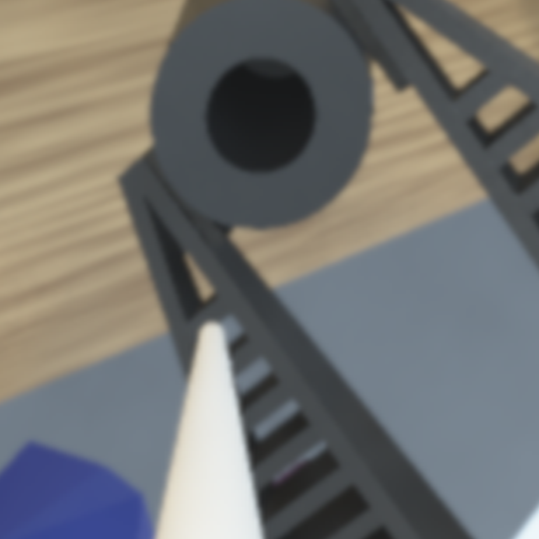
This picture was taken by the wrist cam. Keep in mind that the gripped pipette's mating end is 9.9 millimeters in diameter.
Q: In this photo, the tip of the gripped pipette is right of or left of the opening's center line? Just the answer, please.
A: left

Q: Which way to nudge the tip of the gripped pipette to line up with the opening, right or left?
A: right

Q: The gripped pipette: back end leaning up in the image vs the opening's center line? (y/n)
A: no

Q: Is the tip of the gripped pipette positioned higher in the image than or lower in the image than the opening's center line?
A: lower

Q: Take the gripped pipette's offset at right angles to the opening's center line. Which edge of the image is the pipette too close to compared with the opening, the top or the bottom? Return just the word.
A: bottom
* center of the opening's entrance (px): [260, 116]
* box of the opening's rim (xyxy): [205, 57, 316, 173]
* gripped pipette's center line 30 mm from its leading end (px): [209, 504]
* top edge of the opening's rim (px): [263, 57]

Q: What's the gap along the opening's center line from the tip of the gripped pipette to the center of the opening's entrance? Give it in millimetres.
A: Unclear when looking along the axis: probably 56 to 80 mm. A look from the side would settle it.
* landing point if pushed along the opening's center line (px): [246, 151]
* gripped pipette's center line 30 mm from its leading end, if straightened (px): [185, 469]
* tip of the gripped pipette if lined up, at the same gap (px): [229, 291]
